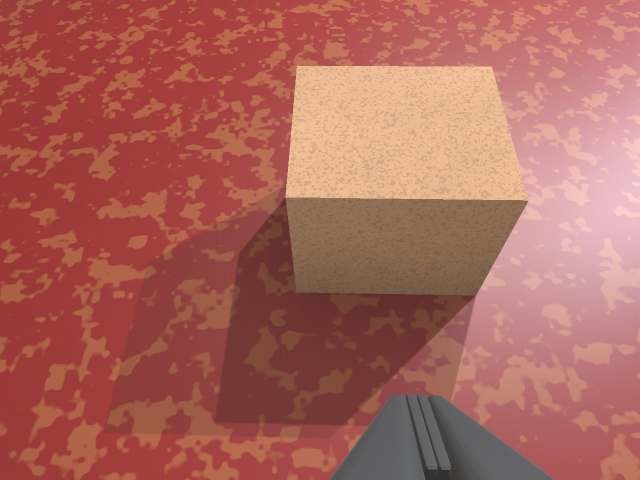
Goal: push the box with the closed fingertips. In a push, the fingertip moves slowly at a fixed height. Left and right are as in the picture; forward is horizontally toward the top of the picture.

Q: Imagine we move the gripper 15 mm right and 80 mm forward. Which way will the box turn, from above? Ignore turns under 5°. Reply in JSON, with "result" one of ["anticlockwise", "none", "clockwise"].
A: {"result": "anticlockwise"}

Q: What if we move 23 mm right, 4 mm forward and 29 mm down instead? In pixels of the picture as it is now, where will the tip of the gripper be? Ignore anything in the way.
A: (473, 431)

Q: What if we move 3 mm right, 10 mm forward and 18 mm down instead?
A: (410, 402)

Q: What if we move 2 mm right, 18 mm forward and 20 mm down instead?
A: (403, 378)
